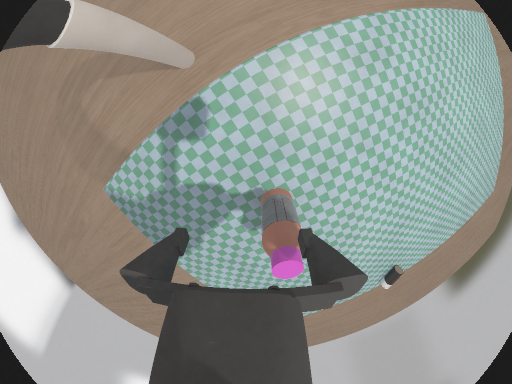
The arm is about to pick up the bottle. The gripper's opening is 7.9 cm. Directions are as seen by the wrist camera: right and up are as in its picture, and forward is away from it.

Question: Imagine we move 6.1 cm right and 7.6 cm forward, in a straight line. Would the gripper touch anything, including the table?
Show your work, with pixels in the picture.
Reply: Path of the gripper's tip: (242, 235) to (301, 218)
Height above the table: 10.6 cm to 4.0 cm
After 7.0 cm, the body of the gripper hits the bottle at (278, 263).
Answer: Yes.

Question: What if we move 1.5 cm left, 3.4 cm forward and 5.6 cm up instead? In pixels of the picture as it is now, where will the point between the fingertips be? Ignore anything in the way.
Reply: (227, 162)

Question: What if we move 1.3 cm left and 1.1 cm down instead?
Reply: (224, 249)

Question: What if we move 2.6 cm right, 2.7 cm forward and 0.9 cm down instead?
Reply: (275, 237)

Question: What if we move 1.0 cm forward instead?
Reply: (243, 232)
